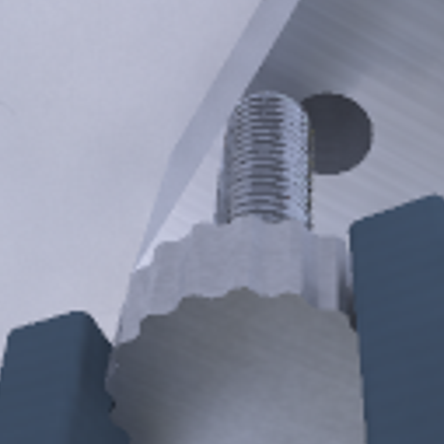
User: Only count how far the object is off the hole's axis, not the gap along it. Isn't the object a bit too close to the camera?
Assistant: Yes
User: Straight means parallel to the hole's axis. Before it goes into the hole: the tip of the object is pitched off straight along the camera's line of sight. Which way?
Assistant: Toward the lens
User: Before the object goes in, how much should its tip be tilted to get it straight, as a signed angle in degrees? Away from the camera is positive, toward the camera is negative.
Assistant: +5°
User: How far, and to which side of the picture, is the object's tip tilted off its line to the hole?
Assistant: 3° to the left
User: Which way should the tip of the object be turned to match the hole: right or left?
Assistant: Right
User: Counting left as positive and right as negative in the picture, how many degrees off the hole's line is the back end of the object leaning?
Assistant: -3°
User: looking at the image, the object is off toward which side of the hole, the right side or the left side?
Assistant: the left side
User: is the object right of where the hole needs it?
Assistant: no
